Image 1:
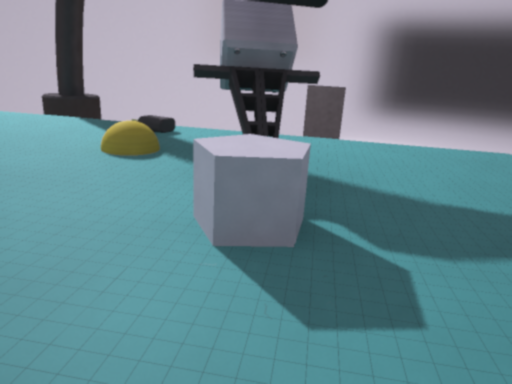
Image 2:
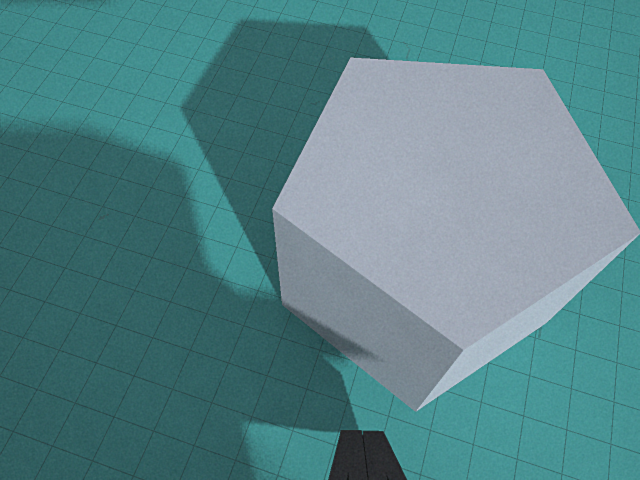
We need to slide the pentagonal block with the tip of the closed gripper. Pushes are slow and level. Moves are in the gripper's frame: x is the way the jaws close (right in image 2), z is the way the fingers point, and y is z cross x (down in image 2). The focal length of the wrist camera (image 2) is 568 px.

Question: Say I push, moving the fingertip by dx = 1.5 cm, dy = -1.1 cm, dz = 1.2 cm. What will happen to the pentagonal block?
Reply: It slides, and turns counterclockwise by about 15° (seen from above).
